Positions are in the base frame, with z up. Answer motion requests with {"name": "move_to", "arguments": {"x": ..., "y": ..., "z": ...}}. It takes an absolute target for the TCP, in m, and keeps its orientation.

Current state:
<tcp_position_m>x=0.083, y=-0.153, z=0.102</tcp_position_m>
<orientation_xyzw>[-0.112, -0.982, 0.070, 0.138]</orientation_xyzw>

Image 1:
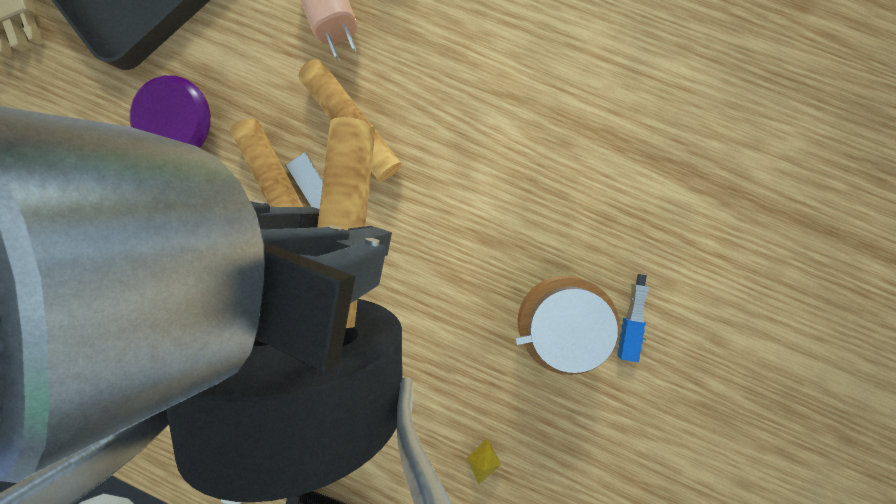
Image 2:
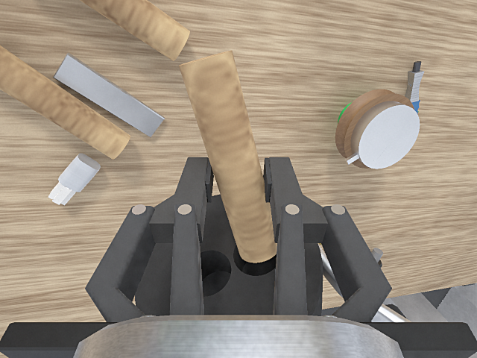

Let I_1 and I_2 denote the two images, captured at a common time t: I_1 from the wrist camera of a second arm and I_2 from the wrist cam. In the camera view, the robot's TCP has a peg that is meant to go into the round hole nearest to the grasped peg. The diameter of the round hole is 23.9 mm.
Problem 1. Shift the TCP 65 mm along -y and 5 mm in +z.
{"name": "move_to", "arguments": {"x": 0.083, "y": -0.218, "z": 0.107}}
